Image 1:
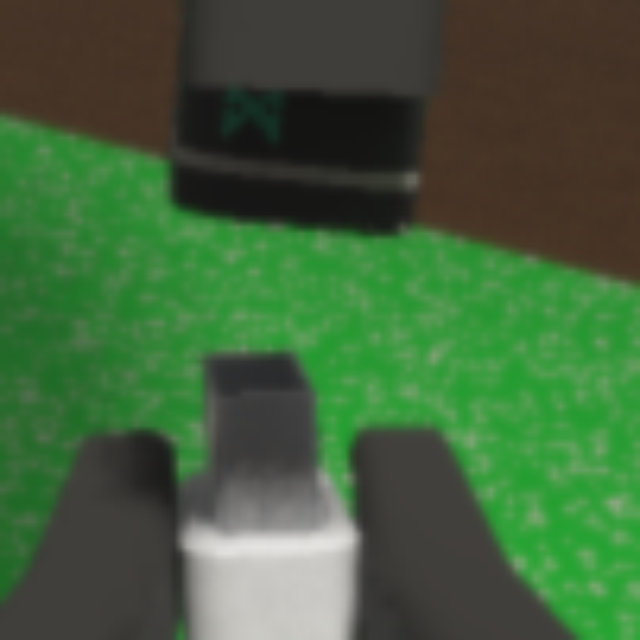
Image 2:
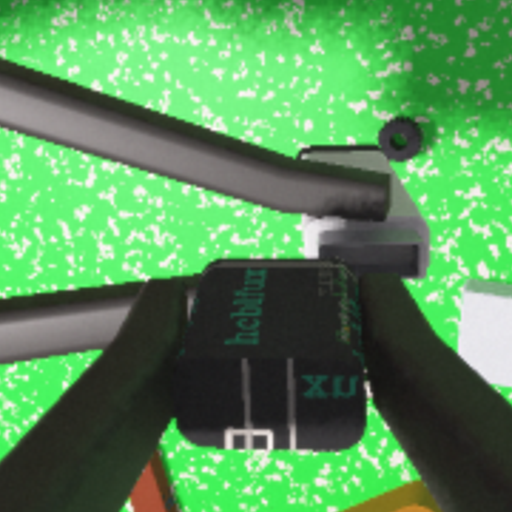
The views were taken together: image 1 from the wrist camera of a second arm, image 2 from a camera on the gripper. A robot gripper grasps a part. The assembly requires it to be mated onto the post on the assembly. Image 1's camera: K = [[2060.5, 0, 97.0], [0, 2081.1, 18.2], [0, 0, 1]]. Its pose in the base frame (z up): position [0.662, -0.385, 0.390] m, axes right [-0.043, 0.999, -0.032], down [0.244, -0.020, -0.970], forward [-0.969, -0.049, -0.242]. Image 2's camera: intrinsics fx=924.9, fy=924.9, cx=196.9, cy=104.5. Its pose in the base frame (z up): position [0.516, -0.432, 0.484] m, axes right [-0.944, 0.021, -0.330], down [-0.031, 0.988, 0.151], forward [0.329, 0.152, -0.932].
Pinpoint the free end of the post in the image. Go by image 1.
x=255, y=373

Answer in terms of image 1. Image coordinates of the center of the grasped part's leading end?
x=281, y=199

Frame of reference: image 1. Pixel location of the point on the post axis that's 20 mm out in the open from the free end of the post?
x=241, y=61

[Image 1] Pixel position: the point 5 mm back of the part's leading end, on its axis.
x=290, y=111

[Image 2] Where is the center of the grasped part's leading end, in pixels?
x=278, y=295

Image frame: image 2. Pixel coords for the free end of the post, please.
x=372, y=261

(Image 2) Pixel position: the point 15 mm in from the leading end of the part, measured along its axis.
x=273, y=345

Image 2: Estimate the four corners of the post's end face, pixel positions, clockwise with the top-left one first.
x=318, y=244, x=425, y=241, x=426, y=279, x=320, y=282

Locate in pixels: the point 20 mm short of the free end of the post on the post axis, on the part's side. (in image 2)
x=386, y=302

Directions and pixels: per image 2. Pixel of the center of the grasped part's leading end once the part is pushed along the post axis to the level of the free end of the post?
x=278, y=270

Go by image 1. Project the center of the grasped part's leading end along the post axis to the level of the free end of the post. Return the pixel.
x=291, y=417

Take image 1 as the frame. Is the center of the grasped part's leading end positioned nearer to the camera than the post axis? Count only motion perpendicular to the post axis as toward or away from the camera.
yes

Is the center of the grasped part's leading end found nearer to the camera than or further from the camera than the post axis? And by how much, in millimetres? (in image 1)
nearer, 16 mm

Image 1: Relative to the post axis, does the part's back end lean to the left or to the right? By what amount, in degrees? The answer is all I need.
right, 8.6 deg

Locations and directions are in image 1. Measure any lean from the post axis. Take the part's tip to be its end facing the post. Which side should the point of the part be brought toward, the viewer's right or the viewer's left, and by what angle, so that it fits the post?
The viewer's right, 8.6°
